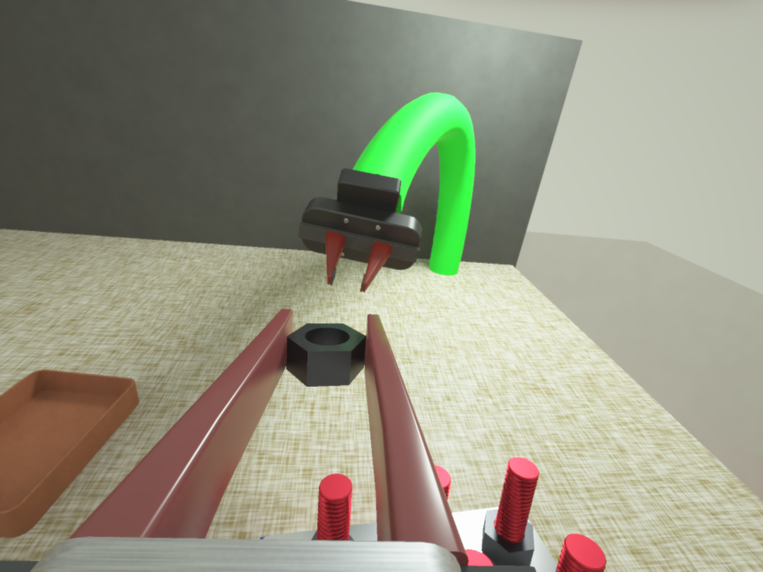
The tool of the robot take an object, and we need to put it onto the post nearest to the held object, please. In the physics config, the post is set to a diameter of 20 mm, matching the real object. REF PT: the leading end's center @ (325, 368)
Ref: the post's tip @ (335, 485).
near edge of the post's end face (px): (335, 498)
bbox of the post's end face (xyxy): [320, 473, 351, 498]
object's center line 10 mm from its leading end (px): (326, 349)
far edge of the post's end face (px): (336, 473)
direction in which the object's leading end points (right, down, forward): [-0.08, 0.96, 0.26]
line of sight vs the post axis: 45°
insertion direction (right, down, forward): [-0.08, 0.96, 0.28]
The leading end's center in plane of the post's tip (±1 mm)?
no
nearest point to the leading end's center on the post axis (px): (343, 356)
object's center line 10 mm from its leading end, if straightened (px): (326, 349)
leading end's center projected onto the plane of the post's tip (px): (319, 505)
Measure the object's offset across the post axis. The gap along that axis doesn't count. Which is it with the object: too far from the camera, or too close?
Too close to the camera, 13 mm.
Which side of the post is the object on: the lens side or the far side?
the lens side
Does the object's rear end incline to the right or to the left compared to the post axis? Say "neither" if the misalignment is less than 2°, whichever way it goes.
neither
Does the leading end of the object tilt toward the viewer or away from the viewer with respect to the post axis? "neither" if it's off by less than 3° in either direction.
neither
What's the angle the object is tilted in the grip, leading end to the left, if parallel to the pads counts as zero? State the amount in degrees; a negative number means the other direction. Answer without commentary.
0
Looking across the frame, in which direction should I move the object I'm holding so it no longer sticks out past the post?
To the right.
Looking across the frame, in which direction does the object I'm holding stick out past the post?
To the left.
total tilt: 1°
